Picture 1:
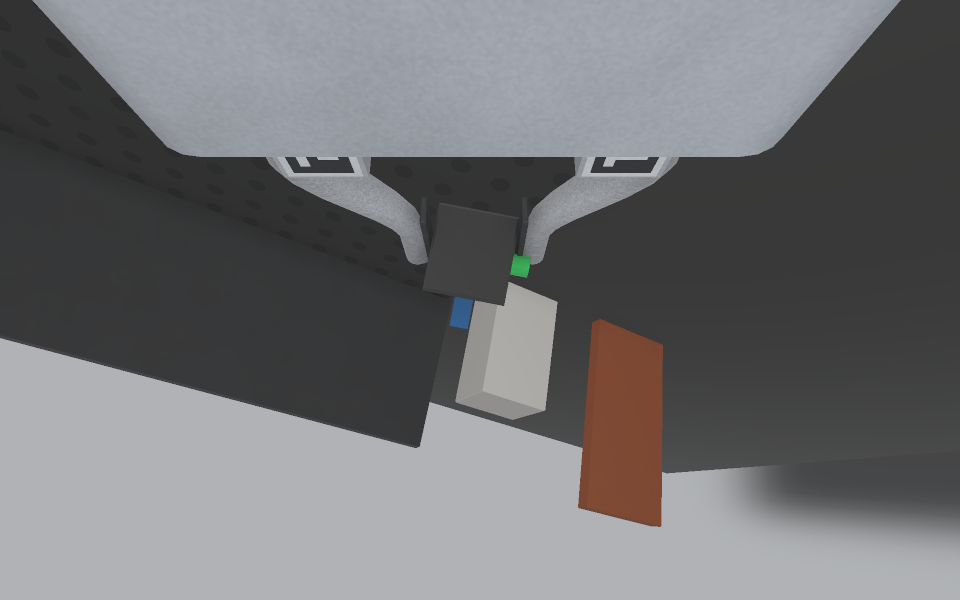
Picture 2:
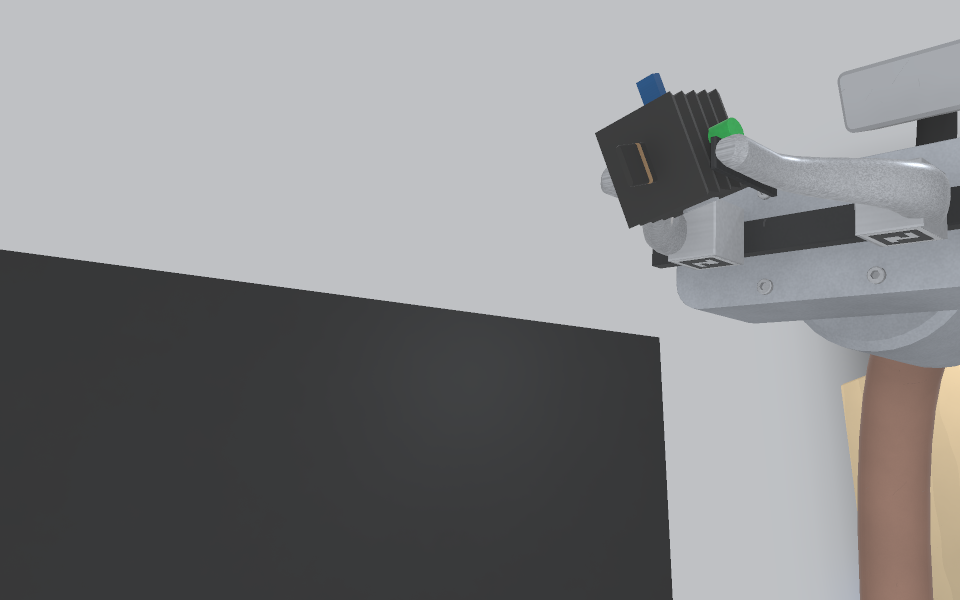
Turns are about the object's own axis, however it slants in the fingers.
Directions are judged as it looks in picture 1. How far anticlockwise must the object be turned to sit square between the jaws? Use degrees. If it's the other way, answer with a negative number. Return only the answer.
11

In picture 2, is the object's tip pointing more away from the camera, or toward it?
toward
